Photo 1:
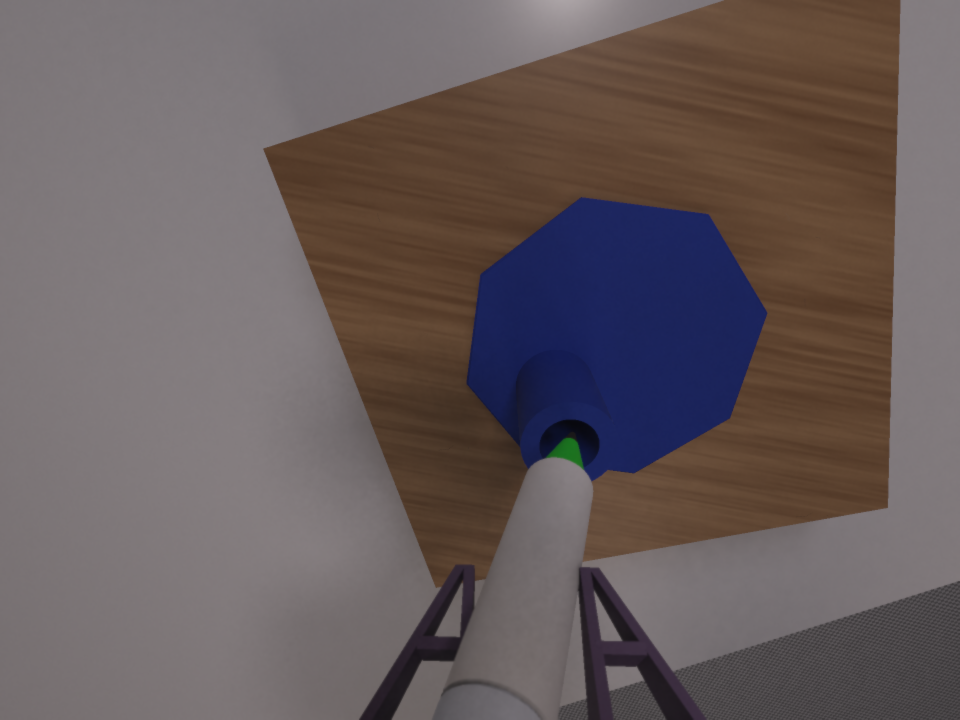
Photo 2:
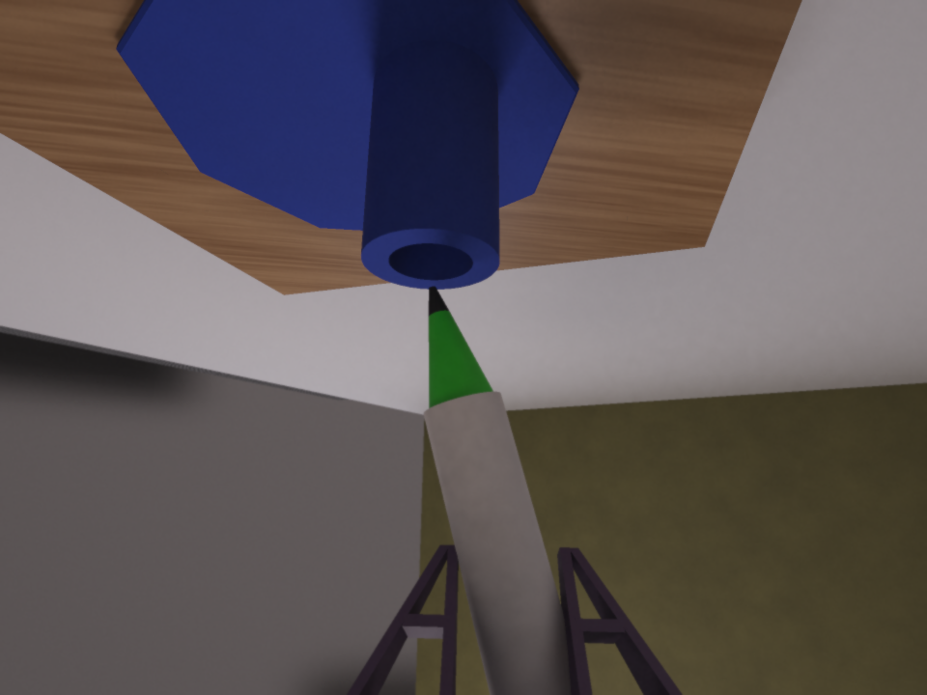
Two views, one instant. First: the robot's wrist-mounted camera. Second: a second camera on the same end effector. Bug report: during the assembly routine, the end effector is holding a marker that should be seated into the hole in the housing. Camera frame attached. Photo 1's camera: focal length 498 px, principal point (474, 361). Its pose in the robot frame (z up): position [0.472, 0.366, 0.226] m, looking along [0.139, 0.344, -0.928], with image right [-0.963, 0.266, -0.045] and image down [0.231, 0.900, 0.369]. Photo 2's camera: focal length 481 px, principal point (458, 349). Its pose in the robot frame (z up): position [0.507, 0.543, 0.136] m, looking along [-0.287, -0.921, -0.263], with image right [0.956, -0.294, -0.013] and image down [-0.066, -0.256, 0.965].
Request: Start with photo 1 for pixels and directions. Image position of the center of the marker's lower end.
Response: (572, 434)

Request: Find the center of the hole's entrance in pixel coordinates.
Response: (569, 445)

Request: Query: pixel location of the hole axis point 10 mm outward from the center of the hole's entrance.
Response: (573, 463)

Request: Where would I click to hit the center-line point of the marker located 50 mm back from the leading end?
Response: (542, 547)

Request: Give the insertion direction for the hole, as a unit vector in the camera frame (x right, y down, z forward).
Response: [0.05, -0.37, 0.93]

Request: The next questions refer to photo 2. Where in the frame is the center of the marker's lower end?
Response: (432, 287)

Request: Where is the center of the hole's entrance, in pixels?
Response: (430, 263)

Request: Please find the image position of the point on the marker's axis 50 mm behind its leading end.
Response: (489, 507)

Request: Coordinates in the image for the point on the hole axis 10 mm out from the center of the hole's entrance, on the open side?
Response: (429, 305)

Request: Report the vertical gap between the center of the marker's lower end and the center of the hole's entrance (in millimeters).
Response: 3.3 mm

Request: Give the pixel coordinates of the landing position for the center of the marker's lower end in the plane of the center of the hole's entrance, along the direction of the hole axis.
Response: (432, 274)

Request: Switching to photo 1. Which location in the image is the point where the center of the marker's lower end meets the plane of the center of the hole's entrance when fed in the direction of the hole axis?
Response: (571, 428)

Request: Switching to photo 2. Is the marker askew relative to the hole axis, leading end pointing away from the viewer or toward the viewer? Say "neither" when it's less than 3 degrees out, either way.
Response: neither

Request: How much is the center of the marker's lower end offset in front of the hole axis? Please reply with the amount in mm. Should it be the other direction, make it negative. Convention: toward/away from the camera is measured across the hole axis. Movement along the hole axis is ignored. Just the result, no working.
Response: -6.0

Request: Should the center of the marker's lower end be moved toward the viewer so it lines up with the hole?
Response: yes

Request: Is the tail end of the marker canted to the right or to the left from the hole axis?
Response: right

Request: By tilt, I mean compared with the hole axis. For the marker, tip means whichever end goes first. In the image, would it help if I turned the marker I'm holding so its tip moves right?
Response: Yes

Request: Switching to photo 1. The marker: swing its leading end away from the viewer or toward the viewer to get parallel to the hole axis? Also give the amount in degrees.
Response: toward, 4 degrees

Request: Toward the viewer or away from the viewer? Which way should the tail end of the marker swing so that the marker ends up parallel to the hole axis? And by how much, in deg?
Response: away, 4 degrees

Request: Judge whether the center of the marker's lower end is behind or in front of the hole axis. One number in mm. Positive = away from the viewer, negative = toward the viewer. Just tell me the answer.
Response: -5.7

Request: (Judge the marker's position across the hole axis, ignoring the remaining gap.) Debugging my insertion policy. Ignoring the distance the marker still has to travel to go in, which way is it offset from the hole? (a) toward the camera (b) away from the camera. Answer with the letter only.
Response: a
